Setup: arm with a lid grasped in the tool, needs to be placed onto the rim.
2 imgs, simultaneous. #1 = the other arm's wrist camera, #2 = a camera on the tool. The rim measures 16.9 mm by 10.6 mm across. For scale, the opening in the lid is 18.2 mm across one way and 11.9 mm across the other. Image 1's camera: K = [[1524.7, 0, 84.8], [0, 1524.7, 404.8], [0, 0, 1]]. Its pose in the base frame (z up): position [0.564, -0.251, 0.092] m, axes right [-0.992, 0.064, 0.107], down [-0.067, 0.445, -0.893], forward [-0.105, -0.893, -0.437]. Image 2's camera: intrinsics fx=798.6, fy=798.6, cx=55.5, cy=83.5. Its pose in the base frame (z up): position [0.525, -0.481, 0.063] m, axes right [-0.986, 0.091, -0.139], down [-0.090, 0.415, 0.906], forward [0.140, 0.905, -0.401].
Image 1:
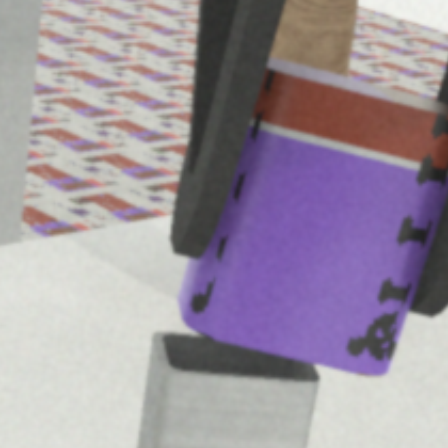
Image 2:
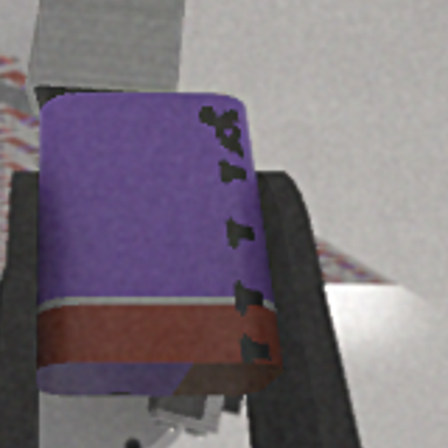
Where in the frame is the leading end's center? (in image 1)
(279, 336)
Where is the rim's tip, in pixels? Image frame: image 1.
(234, 356)
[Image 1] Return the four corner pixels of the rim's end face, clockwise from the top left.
(150, 330), (303, 341), (323, 383), (161, 371)
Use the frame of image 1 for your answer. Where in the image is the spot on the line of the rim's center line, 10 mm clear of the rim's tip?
(249, 268)
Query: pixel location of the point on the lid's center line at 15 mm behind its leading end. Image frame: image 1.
(321, 200)
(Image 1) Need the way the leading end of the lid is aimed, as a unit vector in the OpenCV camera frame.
[-0.25, 0.92, 0.31]
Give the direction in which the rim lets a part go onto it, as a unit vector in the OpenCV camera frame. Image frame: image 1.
[-0.11, 0.89, 0.44]
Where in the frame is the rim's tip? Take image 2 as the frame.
(101, 107)
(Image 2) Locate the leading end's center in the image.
(139, 127)
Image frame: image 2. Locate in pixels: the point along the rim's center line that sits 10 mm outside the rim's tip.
(90, 190)
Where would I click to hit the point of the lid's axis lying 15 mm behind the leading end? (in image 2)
(147, 257)
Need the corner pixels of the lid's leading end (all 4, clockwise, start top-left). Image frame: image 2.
(38, 91), (253, 91), (225, 159), (41, 159)
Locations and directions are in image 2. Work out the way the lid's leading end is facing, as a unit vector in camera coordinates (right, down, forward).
[0.00, -0.85, 0.52]
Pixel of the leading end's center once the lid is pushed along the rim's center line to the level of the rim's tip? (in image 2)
(141, 108)
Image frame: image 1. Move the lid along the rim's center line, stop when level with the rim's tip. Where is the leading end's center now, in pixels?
(276, 356)
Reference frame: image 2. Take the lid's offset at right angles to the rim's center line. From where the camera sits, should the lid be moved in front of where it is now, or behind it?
behind
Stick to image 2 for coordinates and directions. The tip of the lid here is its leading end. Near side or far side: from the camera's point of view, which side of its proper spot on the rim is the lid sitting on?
Near side
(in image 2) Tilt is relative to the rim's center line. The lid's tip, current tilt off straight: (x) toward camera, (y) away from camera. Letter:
y
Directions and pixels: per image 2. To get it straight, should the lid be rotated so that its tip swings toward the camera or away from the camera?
Toward the camera
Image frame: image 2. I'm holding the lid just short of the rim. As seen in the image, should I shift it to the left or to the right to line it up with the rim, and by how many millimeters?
To the left, 5 mm
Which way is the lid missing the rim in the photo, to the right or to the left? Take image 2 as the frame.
It's missing it to the right.
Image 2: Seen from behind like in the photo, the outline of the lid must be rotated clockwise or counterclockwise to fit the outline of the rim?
counterclockwise
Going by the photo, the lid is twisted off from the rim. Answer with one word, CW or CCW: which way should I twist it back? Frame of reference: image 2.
CCW
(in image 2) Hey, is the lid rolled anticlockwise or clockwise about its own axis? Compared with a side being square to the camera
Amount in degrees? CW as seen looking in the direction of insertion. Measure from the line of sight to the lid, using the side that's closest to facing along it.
clockwise, 7 degrees
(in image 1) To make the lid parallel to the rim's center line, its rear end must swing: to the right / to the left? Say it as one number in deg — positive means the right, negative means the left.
-7
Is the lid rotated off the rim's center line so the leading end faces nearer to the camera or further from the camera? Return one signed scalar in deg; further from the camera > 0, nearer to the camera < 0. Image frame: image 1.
-8
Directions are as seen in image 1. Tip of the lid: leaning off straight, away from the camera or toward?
Toward
